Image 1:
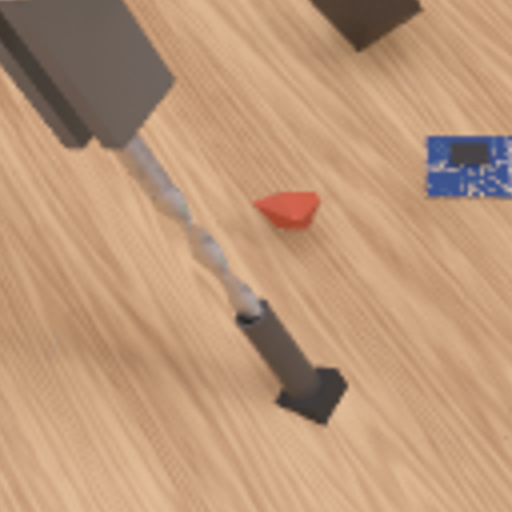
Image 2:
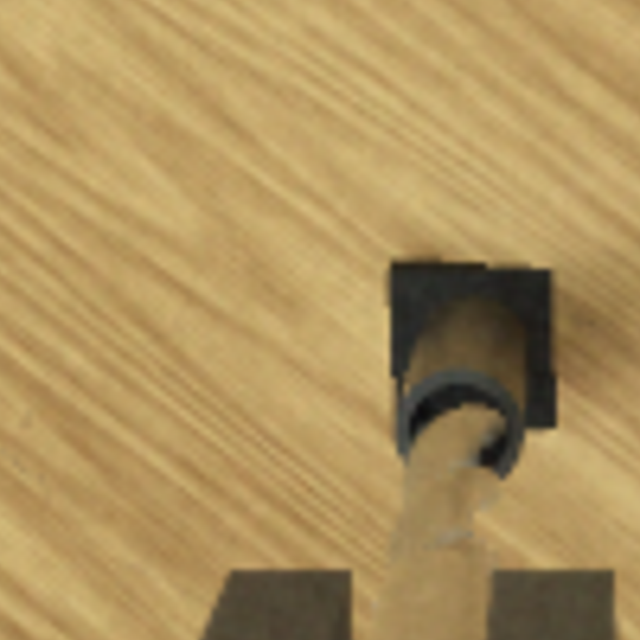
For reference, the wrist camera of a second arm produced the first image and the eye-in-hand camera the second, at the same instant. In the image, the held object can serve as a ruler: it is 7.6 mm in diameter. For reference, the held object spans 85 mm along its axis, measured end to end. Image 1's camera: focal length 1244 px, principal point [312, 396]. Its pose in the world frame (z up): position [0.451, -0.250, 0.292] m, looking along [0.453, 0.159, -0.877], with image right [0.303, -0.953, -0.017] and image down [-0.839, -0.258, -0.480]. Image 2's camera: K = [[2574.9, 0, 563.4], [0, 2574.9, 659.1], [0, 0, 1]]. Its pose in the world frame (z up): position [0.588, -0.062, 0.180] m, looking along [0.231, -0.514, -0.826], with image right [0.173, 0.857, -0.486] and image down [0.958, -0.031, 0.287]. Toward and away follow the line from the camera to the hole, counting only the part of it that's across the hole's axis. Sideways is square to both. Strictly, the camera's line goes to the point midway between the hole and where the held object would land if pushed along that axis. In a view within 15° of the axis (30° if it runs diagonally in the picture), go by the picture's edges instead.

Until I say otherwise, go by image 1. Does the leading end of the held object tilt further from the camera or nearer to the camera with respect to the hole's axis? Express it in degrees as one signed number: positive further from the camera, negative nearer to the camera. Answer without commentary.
-0.4

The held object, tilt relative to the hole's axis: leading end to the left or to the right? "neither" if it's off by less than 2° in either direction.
neither

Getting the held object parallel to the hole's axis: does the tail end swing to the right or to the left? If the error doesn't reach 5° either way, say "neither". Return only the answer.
neither

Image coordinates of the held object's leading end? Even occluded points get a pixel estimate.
[251, 312]

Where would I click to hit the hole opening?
[251, 312]

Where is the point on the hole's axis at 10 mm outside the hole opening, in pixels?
[233, 288]

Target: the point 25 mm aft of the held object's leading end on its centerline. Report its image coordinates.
[204, 248]

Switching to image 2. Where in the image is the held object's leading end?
[459, 432]

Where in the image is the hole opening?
[459, 432]

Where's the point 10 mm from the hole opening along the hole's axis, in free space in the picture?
[454, 463]

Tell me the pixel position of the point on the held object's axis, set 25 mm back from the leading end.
[449, 513]

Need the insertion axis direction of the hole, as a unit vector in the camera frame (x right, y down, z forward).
[0.00, -0.32, 0.95]

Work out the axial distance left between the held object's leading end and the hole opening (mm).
0.2

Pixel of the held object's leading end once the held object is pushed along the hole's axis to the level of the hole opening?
[459, 431]

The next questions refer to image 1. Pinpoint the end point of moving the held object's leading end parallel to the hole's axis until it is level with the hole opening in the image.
[251, 313]

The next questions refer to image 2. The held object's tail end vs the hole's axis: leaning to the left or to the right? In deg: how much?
0.5° right
